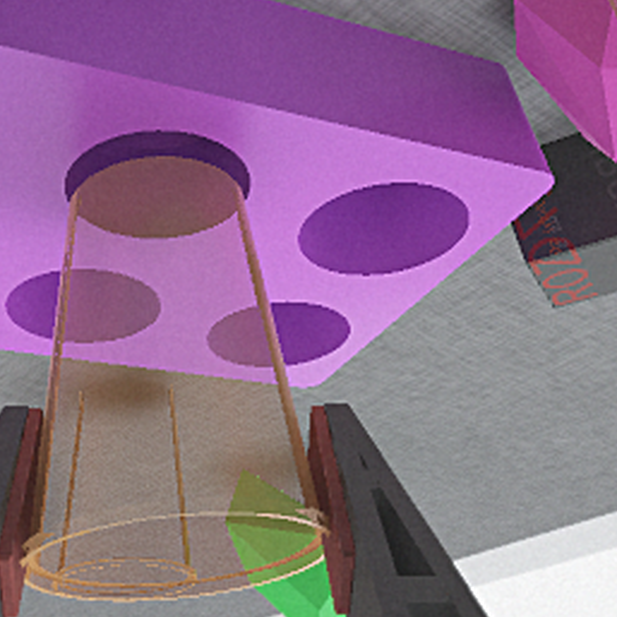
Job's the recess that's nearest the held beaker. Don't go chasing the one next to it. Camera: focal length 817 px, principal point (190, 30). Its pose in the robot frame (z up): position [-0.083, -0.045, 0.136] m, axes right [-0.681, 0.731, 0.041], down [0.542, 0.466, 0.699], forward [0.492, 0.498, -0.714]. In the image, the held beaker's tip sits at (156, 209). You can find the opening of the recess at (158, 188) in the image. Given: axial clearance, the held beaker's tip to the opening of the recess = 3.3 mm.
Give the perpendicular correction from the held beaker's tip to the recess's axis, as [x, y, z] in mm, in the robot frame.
[-2.4, -1.7, 0.0]
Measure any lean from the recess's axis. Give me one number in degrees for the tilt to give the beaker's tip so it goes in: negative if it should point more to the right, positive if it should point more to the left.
-2°
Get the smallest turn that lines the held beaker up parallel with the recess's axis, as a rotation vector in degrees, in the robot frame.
[2, 2, 0]
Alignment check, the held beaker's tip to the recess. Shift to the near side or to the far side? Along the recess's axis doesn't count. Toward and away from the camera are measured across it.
near side
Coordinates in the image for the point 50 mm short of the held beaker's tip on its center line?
(171, 456)
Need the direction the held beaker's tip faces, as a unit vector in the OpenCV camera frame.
[-0.08, -0.70, 0.71]
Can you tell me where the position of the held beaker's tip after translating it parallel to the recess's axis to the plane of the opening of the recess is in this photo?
(156, 196)
